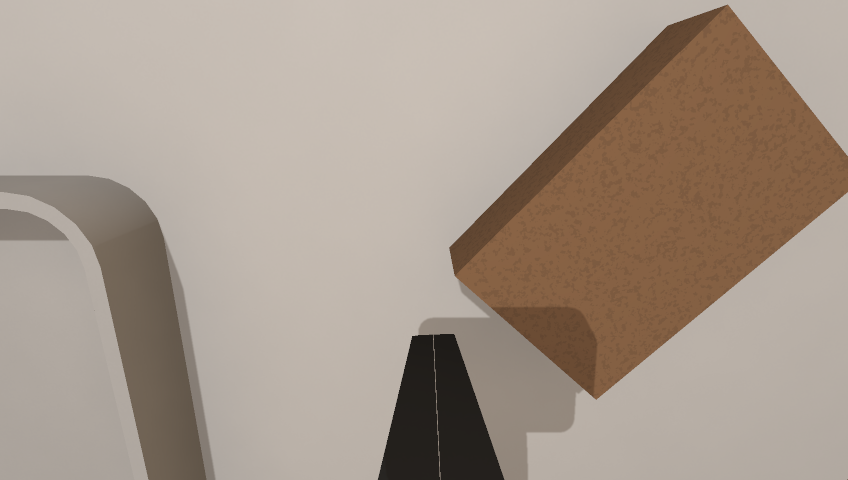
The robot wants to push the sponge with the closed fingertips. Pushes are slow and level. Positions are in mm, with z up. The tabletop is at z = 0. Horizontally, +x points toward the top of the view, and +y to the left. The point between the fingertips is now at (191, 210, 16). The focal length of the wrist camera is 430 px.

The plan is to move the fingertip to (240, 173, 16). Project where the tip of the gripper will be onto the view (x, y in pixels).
(550, 199)

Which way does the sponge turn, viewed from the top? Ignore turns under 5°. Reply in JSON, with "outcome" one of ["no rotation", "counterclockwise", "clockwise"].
{"outcome": "clockwise"}
